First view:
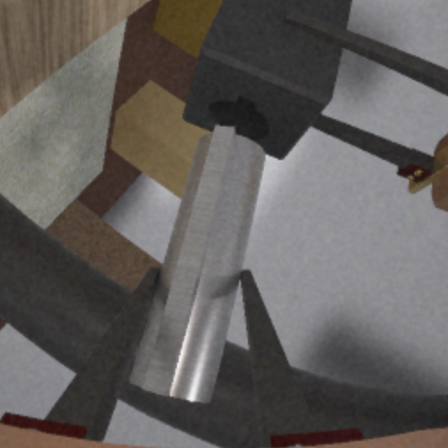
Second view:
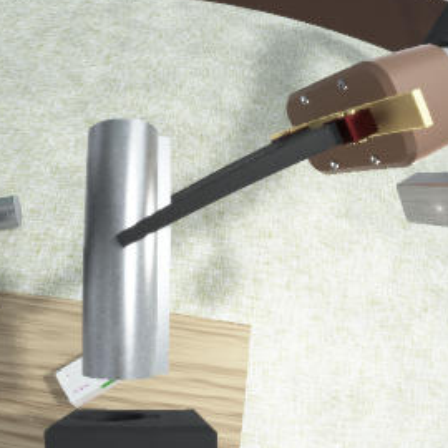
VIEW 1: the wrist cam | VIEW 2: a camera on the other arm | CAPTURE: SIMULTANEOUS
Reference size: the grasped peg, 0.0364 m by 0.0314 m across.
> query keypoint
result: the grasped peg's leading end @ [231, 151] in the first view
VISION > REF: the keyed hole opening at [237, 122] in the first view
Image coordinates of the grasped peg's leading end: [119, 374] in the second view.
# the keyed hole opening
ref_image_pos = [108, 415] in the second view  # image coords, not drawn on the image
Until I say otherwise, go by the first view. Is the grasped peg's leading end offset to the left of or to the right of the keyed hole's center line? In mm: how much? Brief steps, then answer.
Tip at [231, 151], keyed hole at [237, 122]
Gap along the axis ≈ 17.8 mm
Pushed straight in, it lands at [243, 119]
Its miss has a component of 4.7 px to the right
Scale that way ≈ 2.11 px/mm
Offset = 4.7 / 2.11 = 2.2 mm
=> 2.2 mm right
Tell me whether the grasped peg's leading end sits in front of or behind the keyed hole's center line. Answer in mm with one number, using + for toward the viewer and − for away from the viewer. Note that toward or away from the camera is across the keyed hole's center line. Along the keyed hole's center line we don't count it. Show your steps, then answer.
The first view: tip at [231, 151], keyed hole at [237, 122]
The second view: tip at [119, 374], keyed hole at [108, 415]
Let g be the gap along the axis, d the offset away from the first view's camera, and s the offset to the right in the first view
s ≈ 2.2 mm
In the first view it looks 12.7 mm out along the axis: 0.86 g + 0.52 d = 12.7
In the second view it looks 4.8 mm across the axis (right is positive): -1.0 d - 0.03 s = 4.8
Solving: g = 17.7 mm, d = -4.9 mm
=> 4.9
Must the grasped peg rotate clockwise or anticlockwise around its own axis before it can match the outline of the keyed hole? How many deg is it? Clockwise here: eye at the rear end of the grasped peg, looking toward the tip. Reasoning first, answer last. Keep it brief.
Across its tip, its midline runs from [198, 147] to [265, 155]
Matched to the keyed hole, that would run from [198, 141] to [264, 161]
So it's rolled about 21° anticlockwise
=> 21° clockwise
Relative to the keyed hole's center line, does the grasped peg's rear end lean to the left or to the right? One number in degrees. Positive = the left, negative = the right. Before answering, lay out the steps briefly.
Tip at [231, 151]
50 mm back along its center line: [205, 257]
If it were straight, that would be at [192, 253]
The difference has a component of 12.9 px to the right
At about 2.47 px/mm, that's 12.9 / 2.47 = 5.2 mm
Its rear end leans asin(5.2 / 50) = 6° that way, so its tip points to the left
=> -6
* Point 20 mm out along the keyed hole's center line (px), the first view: [223, 158]
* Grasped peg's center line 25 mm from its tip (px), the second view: [119, 314]
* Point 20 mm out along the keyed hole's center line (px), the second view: [108, 369]
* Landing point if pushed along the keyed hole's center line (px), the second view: [119, 416]
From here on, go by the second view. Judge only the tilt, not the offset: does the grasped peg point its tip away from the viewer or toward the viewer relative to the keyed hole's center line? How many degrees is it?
6° away
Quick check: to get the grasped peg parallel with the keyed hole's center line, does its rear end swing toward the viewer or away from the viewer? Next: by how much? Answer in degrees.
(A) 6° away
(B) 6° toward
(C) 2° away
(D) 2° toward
A
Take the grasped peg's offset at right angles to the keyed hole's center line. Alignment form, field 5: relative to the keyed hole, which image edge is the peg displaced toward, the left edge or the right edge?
Right edge
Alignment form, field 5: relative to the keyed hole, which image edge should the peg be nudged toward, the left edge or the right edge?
Left edge
